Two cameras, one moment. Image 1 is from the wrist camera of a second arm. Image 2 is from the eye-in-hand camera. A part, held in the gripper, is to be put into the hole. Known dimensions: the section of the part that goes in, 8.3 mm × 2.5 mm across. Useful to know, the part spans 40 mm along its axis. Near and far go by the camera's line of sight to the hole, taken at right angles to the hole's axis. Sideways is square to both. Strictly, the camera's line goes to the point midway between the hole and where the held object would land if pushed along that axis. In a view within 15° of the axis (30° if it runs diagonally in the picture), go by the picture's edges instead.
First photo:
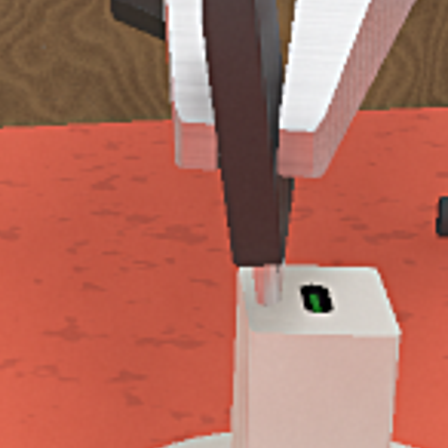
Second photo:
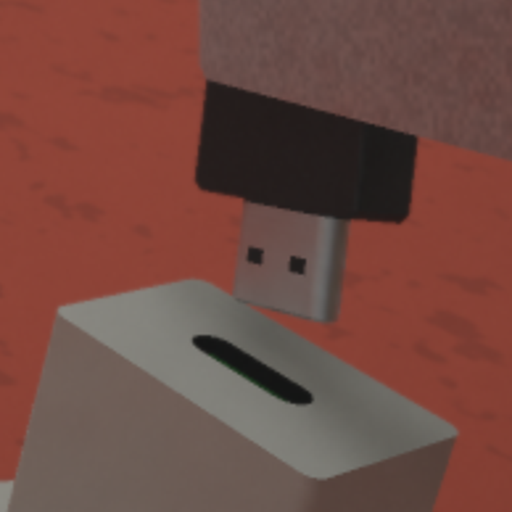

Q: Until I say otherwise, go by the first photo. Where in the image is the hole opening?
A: (316, 298)

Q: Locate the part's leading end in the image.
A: (271, 283)

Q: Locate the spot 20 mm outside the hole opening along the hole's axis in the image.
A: (328, 109)

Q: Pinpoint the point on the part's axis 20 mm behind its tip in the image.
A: (251, 114)

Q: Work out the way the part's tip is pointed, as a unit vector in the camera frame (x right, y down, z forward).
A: [0.09, 0.72, 0.69]

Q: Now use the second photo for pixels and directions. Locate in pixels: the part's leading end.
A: (283, 311)

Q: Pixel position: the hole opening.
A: (251, 368)

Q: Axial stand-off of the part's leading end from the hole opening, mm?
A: 2.2 mm

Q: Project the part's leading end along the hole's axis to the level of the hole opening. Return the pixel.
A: (275, 341)

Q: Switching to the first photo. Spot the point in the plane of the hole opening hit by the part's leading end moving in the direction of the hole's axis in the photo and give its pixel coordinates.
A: (269, 304)

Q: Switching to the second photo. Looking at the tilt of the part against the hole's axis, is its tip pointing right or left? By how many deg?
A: right, 8.9 deg

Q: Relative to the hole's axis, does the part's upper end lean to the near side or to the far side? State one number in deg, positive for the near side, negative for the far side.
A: -16.6

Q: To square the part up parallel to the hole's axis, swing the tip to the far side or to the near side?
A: far side

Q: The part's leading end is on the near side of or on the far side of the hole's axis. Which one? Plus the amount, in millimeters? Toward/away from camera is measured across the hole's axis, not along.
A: far side, 5.4 mm

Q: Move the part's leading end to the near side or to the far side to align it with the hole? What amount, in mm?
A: near side, 5.4 mm

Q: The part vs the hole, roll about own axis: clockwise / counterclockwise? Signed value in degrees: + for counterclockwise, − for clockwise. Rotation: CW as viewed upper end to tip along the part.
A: -9.4
